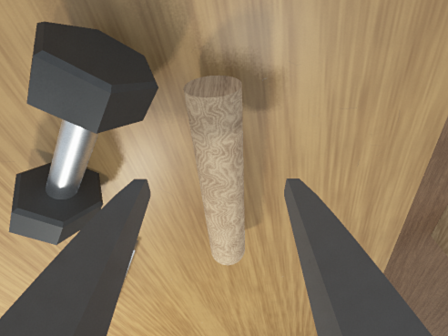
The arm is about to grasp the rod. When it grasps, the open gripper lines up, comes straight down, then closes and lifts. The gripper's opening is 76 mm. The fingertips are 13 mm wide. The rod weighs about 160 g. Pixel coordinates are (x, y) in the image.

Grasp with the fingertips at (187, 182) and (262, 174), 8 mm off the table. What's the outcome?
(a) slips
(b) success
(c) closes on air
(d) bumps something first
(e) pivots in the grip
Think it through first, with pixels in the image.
Way in: clear.
The fingers overlap it by 33 mm from their tips.
Width at the pads: 41 mm
Once gripped, the pads press on it about 5° from head-on.
Weight: about 160 g
Center of mass: (222, 188), 1 mm horizontally from the middle of where it's gripped
The pads can hold that.
Answer: b
